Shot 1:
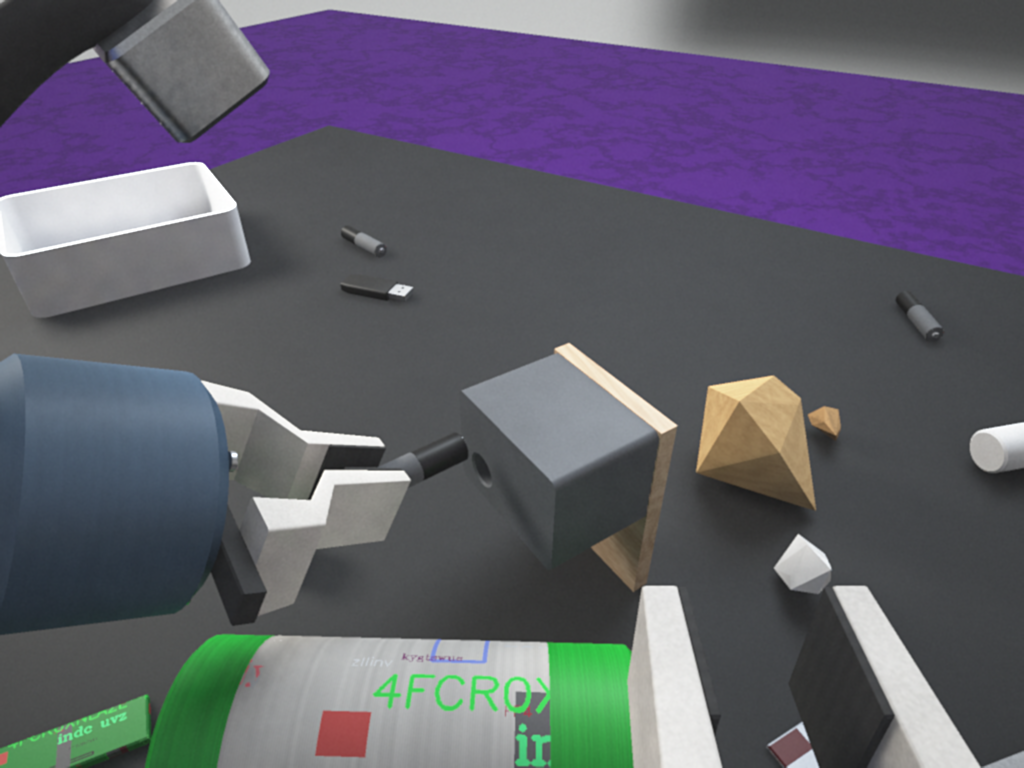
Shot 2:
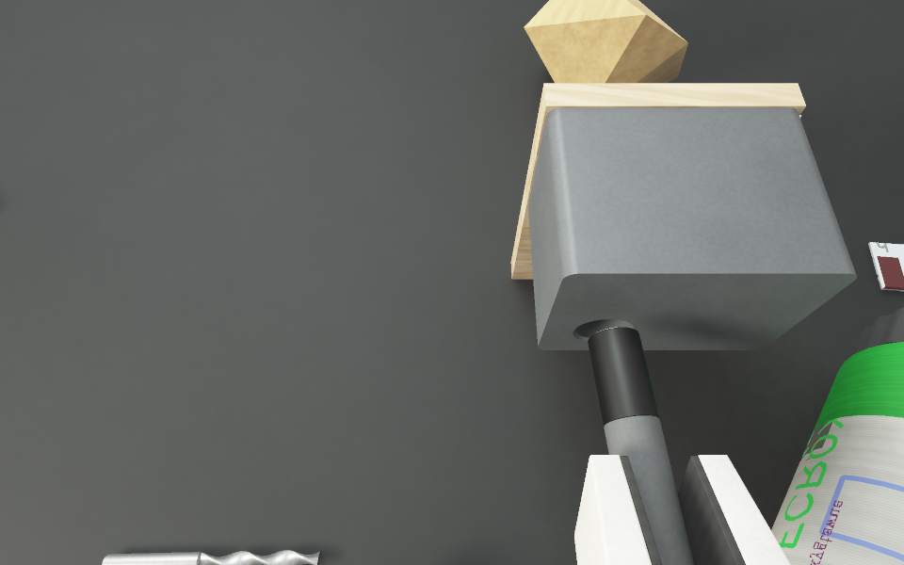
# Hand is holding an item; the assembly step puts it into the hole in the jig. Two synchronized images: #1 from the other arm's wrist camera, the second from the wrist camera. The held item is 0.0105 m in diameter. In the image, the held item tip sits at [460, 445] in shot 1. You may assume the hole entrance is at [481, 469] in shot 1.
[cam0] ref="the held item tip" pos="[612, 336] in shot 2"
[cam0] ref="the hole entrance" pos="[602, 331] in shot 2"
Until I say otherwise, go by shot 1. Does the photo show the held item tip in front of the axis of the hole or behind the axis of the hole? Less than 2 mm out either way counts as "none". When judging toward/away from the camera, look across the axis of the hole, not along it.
In front
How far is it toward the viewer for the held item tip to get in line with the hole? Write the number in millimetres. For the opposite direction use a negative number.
-8.8
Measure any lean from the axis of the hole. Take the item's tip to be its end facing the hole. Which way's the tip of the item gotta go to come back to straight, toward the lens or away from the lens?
Toward
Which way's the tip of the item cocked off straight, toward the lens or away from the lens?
Away
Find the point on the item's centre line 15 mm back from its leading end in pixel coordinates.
[423, 463]
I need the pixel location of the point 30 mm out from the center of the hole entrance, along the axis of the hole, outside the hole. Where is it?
[407, 504]
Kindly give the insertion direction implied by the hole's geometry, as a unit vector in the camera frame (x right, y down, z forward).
[0.83, -0.34, 0.44]
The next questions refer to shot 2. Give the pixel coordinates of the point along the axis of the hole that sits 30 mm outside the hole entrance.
[619, 463]
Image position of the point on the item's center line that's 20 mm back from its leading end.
[633, 432]
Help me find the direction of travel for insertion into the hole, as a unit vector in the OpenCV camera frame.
[0.00, -0.89, 0.46]
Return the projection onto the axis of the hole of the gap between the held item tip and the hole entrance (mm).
6.9 mm
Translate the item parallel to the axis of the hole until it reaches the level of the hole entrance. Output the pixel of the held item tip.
[608, 306]
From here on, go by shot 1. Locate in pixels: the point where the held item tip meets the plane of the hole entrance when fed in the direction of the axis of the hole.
[477, 438]
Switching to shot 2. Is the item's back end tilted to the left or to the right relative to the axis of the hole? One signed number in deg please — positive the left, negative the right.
-4.0
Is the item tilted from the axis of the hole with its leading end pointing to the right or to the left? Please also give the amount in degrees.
Left, 4.0°
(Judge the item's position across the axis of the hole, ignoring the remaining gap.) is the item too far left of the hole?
no
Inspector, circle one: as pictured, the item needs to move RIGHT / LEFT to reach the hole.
Left
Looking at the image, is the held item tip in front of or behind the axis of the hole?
In front
